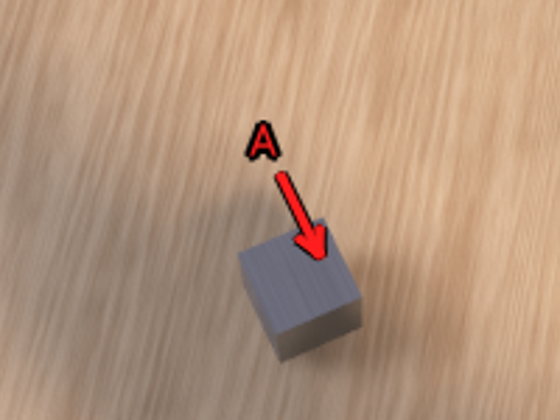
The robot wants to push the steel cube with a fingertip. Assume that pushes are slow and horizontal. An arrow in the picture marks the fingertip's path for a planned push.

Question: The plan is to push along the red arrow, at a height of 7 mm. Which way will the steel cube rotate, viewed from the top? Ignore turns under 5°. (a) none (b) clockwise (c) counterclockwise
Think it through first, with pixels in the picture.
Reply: The push goes from (281, 176) to (319, 254).
In the picture, it goes mostly down.
The center of mass is at (301, 291). Projected to the push's height, it's at (301, 297).
The push's line passes right of the center of mass.
Pushing down, right of the center of mass, turns it clockwise.
Answer: b
